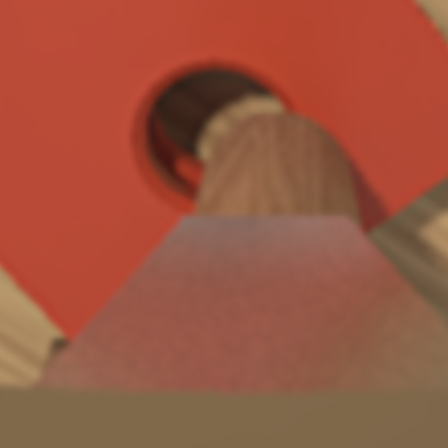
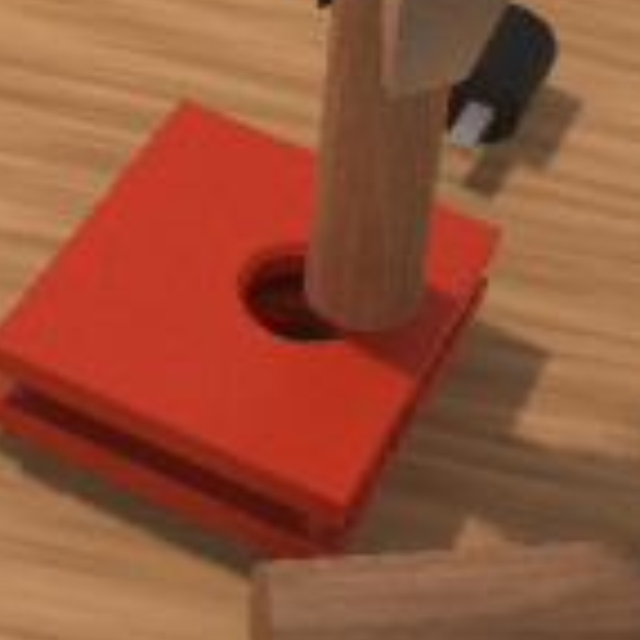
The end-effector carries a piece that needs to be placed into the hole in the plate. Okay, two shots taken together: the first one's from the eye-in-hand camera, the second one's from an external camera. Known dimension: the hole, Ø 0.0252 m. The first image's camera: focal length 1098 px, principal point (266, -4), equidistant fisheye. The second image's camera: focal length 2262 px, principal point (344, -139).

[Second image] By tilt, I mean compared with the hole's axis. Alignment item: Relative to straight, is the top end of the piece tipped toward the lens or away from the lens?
The top end is tipped 3° away from the lens.
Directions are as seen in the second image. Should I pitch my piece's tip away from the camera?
Yes.
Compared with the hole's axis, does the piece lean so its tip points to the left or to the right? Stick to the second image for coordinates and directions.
Right
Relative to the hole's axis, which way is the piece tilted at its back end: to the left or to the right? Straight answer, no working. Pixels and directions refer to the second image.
Left
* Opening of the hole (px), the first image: (216, 142)
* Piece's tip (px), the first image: (277, 182)
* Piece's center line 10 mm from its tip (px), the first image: (276, 200)
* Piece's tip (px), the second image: (363, 290)
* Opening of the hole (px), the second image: (304, 291)
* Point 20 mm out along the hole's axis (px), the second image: (317, 223)
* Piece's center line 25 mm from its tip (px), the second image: (373, 198)
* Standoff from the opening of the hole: 2.8 mm
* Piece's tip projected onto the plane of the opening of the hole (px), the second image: (361, 299)
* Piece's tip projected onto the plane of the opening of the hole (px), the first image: (277, 176)
